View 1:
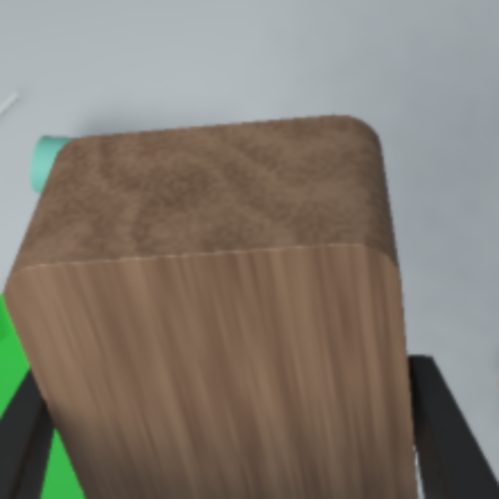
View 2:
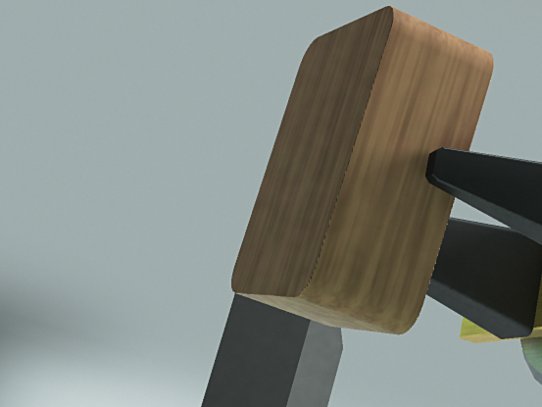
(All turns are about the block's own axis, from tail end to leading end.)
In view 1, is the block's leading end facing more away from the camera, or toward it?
away
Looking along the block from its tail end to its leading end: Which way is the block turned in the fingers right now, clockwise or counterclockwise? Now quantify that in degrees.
counterclockwise, 8°
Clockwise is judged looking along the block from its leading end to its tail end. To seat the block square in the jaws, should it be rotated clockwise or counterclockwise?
counterclockwise
